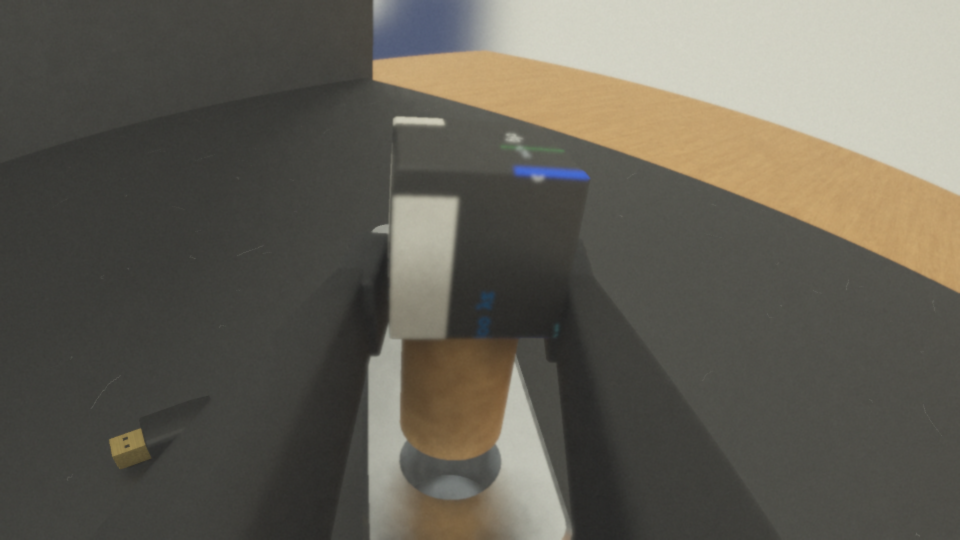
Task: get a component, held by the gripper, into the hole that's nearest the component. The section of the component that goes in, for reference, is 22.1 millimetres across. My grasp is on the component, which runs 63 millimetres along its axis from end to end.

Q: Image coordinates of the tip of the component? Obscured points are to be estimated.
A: (450, 426)
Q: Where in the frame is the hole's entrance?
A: (450, 458)
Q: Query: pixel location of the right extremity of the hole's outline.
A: (501, 459)
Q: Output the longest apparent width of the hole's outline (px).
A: 102 px
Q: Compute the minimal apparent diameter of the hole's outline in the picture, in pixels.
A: 77 px
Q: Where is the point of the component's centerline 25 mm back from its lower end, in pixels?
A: (459, 335)
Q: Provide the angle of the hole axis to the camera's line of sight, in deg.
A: 40 deg
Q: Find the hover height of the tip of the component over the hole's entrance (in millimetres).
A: 8.0 mm
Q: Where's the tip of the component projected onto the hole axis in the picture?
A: (451, 435)
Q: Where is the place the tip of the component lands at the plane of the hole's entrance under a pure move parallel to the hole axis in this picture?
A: (449, 450)
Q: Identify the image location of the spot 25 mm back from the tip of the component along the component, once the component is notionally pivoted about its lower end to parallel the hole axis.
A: (453, 335)
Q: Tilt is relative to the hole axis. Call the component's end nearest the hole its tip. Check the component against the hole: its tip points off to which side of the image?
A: Left
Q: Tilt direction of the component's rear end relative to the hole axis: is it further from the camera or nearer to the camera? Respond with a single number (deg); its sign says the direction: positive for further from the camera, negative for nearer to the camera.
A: 1
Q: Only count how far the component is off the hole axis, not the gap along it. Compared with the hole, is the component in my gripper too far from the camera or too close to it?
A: It's too far from the camera.
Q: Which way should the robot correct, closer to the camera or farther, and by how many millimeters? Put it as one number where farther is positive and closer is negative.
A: -2.7 mm
